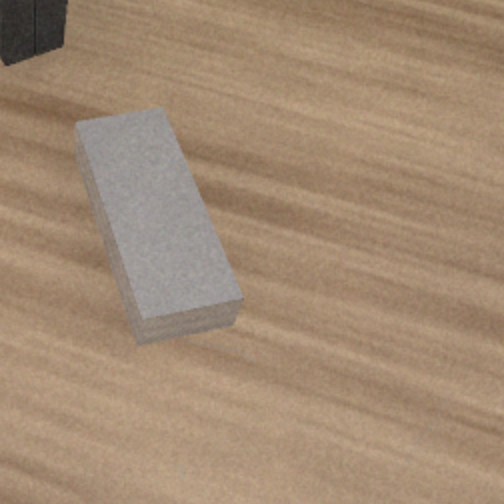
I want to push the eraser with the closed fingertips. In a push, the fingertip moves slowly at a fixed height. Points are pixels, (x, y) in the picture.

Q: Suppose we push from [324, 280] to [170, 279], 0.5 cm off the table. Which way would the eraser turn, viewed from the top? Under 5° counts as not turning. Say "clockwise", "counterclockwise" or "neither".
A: clockwise

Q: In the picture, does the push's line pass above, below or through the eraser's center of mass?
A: Below it
